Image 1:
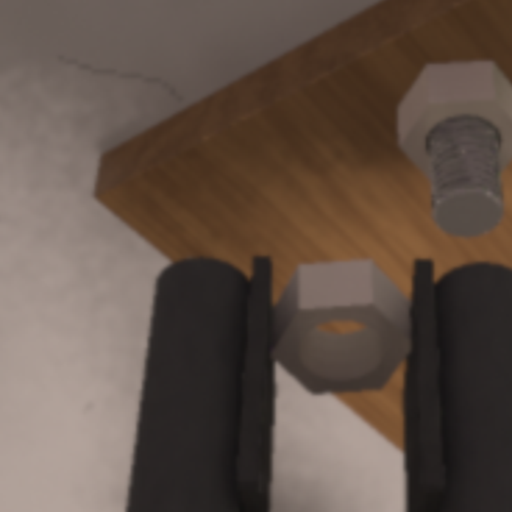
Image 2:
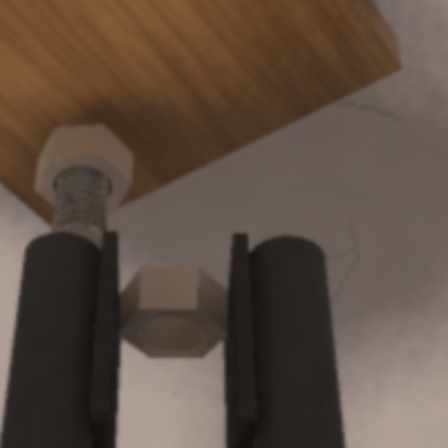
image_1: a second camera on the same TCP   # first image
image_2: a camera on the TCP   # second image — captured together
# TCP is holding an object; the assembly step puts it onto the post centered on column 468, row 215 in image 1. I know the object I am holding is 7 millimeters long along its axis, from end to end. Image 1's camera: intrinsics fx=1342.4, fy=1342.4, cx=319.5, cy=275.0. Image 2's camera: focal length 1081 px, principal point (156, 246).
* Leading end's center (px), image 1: (340, 304)
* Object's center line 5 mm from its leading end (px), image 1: (341, 338)
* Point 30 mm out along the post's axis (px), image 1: (484, 447)
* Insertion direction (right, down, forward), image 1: [0.02, -0.76, 0.65]
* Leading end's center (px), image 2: (174, 290)
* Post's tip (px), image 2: (78, 243)
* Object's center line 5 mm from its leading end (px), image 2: (173, 322)
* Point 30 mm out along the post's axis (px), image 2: (62, 422)
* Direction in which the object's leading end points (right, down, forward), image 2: [0.04, -0.82, 0.57]
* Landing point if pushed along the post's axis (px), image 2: (174, 232)
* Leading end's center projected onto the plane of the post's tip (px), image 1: (341, 229)
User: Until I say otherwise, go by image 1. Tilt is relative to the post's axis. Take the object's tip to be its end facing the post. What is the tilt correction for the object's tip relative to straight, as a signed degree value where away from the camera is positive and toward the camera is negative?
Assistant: -7°
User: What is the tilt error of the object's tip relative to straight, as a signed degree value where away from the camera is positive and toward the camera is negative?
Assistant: +7°
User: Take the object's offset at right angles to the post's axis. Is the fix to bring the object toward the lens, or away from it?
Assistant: Toward the lens, 2 mm.
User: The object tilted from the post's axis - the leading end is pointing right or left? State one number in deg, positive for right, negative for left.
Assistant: -2
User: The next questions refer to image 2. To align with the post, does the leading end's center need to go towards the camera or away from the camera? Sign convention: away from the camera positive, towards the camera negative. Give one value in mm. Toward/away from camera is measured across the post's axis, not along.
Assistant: 3
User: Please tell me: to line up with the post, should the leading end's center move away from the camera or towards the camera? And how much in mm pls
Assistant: 3 mm away
